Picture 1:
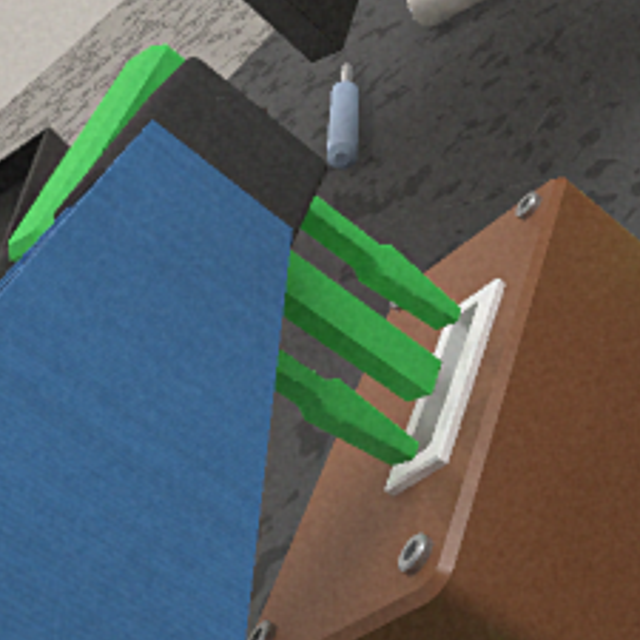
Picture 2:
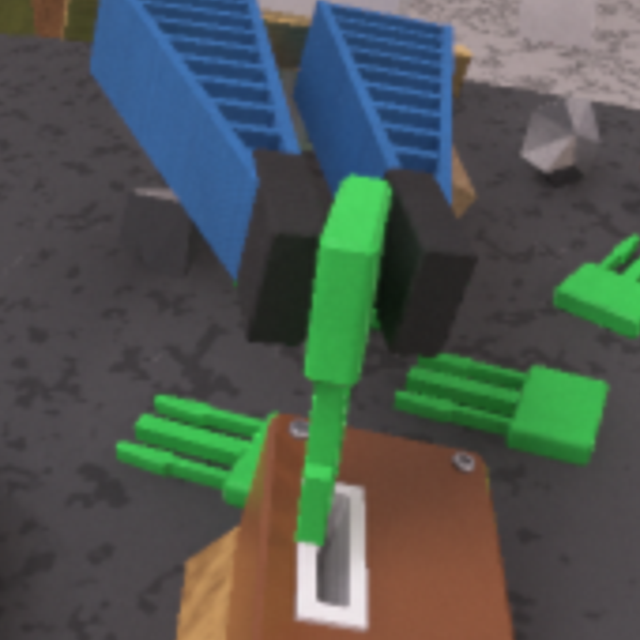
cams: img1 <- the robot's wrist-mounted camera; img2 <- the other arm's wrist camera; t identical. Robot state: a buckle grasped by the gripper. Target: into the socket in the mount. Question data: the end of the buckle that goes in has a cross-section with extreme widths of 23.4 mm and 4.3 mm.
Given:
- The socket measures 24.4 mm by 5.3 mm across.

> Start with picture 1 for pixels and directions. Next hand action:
Tilt the buckle's back end 11° away from the camera, pivoting on its tip. Turn it 8° counterclockwise, as seen from its back end. Move the buckle 1.8 mm up in the image and 6.1 mm away from the camera. Then guide it straight in.
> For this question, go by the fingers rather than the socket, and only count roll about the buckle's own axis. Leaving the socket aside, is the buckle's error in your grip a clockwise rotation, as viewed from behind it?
Yes
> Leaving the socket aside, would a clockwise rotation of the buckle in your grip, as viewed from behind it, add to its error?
Yes
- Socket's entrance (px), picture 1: x=443, y=376
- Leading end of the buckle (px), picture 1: x=427, y=383
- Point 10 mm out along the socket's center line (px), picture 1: x=381, y=332
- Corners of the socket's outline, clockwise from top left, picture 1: x=455, y=316, x=480, y=299, x=429, y=446, x=402, y=463
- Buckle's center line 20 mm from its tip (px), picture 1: x=302, y=294
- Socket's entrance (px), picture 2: x=333, y=545
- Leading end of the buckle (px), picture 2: x=318, y=502
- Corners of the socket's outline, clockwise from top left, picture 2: x=318, y=488, x=349, y=494, x=351, y=608, x=316, y=602
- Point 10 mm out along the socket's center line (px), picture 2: x=351, y=501
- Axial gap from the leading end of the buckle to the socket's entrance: 3.4 mm
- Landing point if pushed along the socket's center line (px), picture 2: x=313, y=517
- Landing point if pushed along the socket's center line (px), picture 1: x=449, y=399
